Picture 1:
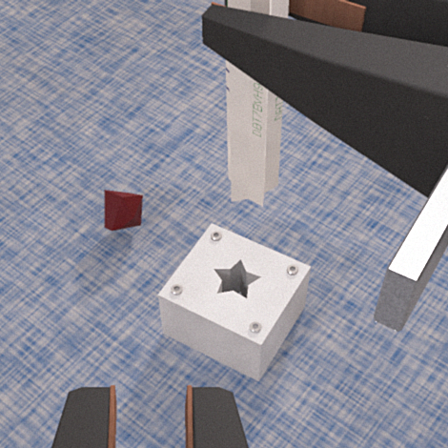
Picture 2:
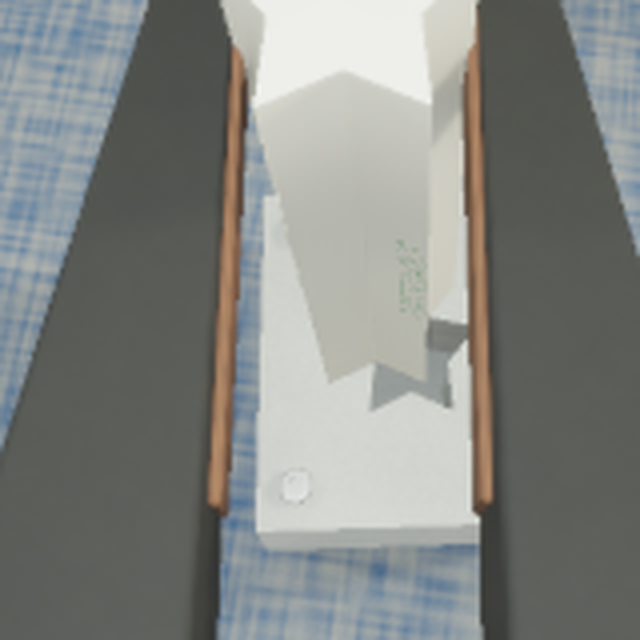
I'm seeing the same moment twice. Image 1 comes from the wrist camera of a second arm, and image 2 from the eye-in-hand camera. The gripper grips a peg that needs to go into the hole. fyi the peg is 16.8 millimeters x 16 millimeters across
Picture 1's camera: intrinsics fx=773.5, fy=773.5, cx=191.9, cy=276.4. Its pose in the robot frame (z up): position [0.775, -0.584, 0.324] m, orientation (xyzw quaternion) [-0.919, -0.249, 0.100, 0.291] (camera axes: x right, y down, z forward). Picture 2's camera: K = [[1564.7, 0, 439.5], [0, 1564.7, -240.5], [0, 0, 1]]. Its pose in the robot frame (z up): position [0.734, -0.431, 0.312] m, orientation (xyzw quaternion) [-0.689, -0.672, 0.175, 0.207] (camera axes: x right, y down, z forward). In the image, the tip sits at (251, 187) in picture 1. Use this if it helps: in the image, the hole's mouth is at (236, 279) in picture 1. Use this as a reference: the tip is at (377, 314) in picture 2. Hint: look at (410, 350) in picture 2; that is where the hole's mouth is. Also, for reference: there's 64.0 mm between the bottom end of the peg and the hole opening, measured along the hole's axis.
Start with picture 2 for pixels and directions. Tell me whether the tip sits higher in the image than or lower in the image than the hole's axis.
Lower
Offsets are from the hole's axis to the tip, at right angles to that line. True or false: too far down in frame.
True
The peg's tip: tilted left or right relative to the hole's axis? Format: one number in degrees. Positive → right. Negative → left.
1
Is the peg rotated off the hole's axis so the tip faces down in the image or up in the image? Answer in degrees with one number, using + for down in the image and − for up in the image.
0
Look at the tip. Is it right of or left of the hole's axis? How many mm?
5.0 mm left
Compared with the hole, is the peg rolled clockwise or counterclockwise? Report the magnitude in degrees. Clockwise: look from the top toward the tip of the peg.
1 degree clockwise
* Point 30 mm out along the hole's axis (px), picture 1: (236, 232)
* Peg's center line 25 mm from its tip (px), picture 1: (252, 133)
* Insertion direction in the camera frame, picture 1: [0.04, 0.58, 0.81]
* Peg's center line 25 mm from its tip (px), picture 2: (371, 257)
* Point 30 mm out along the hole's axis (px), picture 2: (415, 305)
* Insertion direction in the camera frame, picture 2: [-0.04, 0.52, 0.85]
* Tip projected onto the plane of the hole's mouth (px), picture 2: (375, 411)
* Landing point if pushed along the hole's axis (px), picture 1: (247, 296)
